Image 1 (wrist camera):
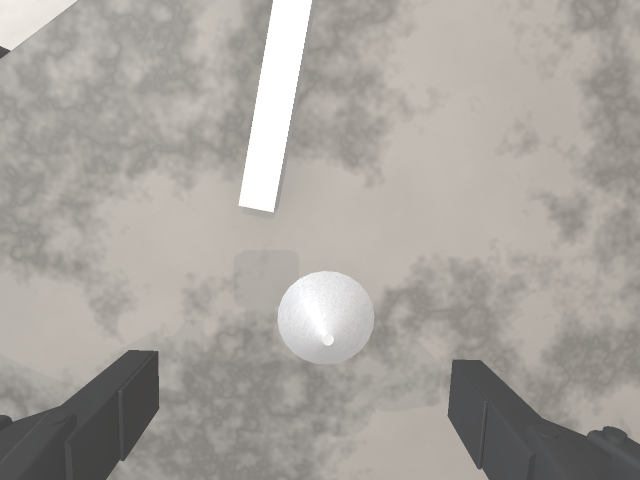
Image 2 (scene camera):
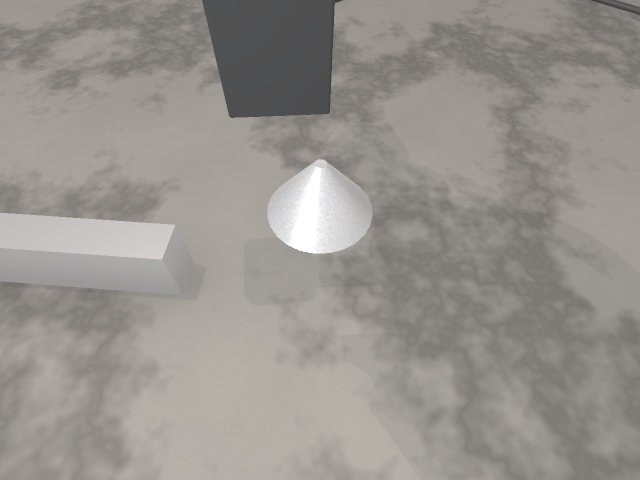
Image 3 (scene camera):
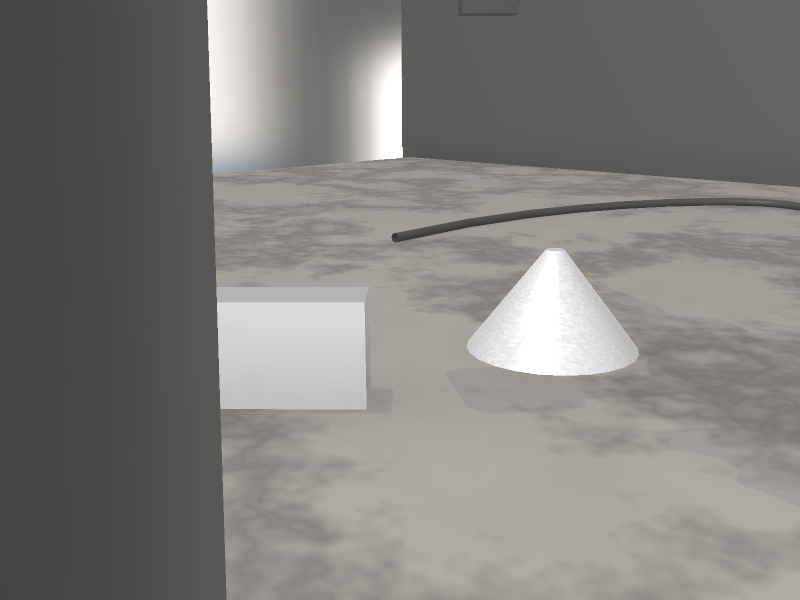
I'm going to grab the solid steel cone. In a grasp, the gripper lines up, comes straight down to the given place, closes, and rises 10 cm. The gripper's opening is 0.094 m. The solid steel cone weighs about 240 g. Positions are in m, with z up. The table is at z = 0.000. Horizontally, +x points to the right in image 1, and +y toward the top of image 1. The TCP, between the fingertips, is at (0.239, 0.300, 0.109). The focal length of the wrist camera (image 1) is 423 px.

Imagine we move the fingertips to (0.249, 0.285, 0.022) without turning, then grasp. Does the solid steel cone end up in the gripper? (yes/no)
no

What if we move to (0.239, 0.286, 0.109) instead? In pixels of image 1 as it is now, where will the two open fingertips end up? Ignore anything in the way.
(161, 420) and (447, 427)

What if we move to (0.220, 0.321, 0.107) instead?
(96, 316) and (391, 325)
